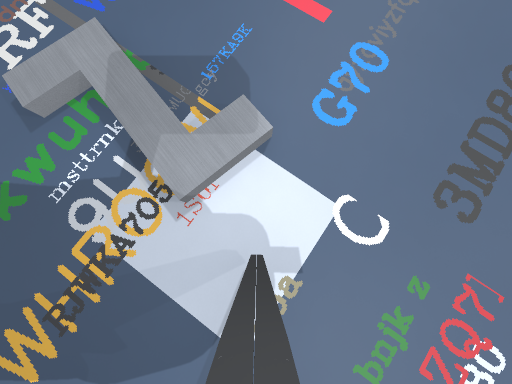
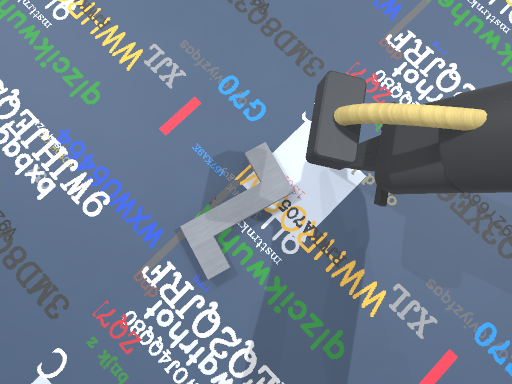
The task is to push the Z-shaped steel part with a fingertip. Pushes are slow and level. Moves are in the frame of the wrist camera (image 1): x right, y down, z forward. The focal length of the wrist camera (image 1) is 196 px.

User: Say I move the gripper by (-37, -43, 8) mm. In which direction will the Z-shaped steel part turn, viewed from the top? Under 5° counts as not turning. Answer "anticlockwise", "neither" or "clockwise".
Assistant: neither

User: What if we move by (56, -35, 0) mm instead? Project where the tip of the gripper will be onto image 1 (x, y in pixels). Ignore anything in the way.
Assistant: (374, 185)
